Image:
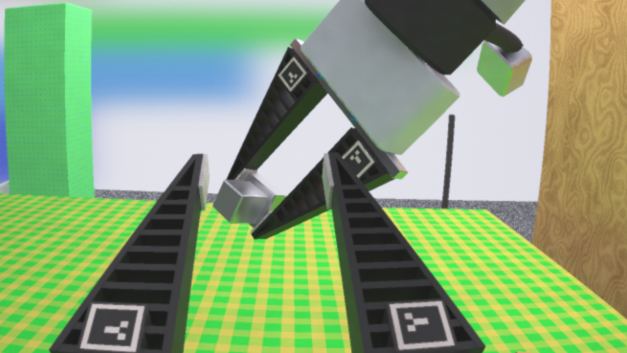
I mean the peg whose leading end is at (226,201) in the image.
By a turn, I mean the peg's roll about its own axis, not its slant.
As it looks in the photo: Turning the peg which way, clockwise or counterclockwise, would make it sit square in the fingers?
clockwise
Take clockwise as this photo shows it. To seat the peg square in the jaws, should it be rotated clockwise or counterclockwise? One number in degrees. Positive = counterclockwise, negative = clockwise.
-18.6
